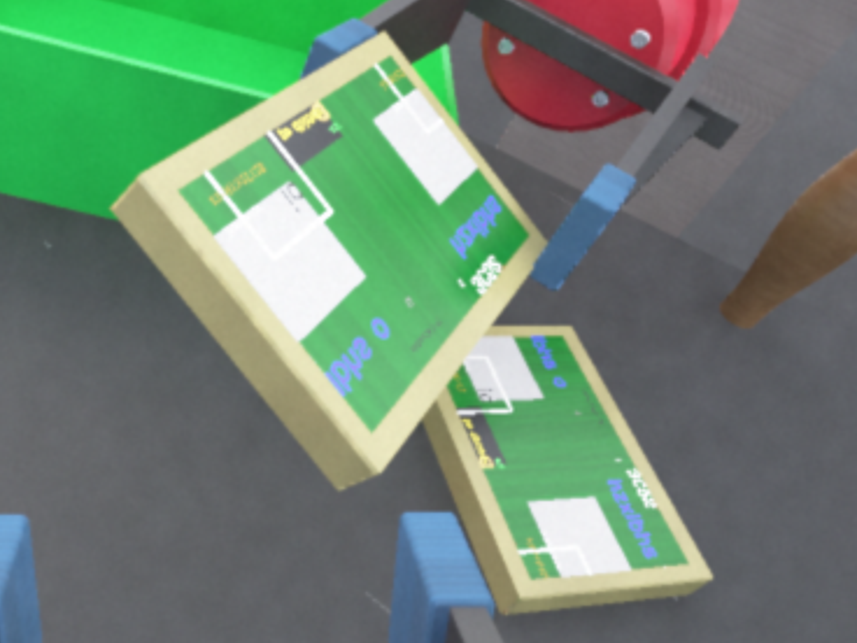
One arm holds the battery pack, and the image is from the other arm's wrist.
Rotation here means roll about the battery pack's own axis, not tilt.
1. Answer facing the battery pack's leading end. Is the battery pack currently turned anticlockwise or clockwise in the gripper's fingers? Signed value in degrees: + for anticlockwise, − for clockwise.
-23
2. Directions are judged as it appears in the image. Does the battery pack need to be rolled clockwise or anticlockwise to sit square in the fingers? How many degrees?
anticlockwise, 23°
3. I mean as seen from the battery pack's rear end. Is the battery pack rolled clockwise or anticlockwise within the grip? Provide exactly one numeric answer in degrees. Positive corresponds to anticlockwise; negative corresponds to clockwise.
23
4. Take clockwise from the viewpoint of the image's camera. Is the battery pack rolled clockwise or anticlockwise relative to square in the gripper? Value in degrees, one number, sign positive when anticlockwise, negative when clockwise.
-23
